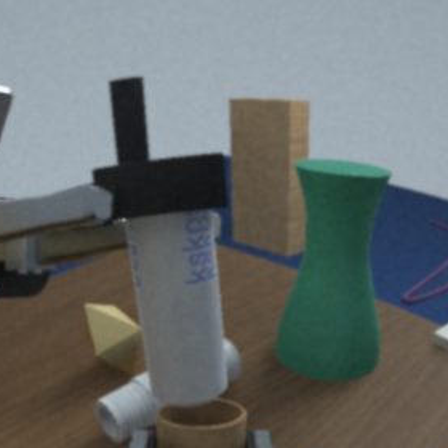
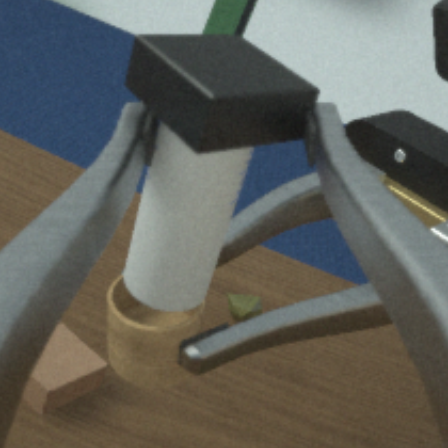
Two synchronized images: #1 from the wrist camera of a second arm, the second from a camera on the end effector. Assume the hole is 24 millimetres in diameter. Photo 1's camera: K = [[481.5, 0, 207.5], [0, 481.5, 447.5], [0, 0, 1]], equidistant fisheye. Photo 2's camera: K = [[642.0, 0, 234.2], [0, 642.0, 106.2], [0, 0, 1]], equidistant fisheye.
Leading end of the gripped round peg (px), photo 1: (189, 393)
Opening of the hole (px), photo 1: (201, 411)
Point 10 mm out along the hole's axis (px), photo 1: (201, 378)
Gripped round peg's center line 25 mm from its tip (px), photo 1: (179, 309)
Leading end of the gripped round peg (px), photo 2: (164, 287)
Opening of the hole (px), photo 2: (156, 296)
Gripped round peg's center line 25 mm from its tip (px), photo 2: (185, 212)
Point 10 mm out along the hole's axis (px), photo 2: (157, 268)
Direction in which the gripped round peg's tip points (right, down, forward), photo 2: [-0.26, 0.88, 0.40]
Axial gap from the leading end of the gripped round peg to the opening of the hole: 5.6 mm
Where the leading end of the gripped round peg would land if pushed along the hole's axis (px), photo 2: (163, 303)
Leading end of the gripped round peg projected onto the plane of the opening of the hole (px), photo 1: (190, 411)
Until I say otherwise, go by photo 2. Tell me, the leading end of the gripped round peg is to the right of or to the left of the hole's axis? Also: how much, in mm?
Right, 1.9 mm
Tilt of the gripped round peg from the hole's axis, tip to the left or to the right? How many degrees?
Left, 9°
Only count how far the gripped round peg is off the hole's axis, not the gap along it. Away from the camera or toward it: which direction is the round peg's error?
Toward the camera.
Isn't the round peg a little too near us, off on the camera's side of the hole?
Yes
